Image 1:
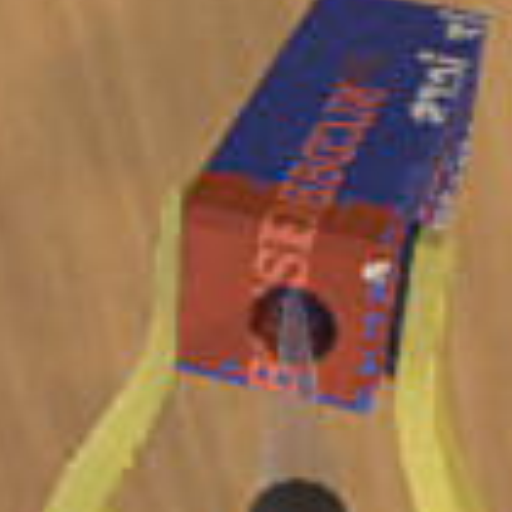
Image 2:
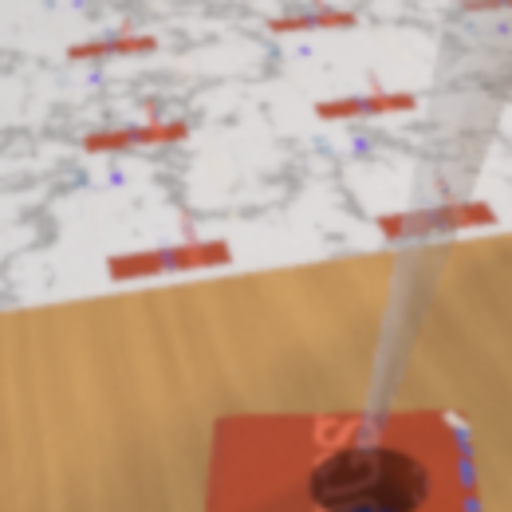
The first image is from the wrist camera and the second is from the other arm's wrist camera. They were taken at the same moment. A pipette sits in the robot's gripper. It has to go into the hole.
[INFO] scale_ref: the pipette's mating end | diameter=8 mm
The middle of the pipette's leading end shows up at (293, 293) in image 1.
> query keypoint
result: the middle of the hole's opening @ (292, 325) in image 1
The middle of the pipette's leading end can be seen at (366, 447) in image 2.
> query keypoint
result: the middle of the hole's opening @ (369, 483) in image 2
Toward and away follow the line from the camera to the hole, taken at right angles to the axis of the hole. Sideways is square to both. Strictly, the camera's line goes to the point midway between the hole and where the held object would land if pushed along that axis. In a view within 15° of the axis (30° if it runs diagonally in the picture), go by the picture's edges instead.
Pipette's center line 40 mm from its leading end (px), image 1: (296, 480)
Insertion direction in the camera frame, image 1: [0.25, -0.58, 0.77]
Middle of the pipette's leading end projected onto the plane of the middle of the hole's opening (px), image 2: (366, 451)
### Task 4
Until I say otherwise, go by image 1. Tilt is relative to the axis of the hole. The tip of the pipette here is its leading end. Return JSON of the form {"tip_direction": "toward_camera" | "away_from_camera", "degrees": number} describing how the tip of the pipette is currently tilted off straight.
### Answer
{"tip_direction": "away_from_camera", "degrees": 13.0}
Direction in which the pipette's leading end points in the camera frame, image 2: [-0.25, 0.90, 0.36]
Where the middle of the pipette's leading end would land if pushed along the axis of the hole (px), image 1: (294, 291)
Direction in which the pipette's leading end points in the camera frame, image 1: [-0.02, -0.50, 0.87]
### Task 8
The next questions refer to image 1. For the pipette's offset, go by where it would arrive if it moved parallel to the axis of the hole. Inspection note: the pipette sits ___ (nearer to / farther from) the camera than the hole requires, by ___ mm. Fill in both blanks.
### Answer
Nearer to, 4.7 mm
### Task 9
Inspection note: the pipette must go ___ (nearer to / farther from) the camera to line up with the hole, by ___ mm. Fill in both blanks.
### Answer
Farther from, 4.7 mm
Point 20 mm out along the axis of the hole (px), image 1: (244, 426)
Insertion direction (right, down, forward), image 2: [0.01, 0.85, 0.52]
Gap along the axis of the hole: 0.4 mm
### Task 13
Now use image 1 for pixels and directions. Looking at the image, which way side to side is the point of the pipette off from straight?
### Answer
Left
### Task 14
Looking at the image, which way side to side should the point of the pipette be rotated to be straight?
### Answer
Right
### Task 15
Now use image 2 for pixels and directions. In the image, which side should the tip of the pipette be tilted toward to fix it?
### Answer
Right
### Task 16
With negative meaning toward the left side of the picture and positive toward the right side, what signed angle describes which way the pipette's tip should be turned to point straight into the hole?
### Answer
+14.9°
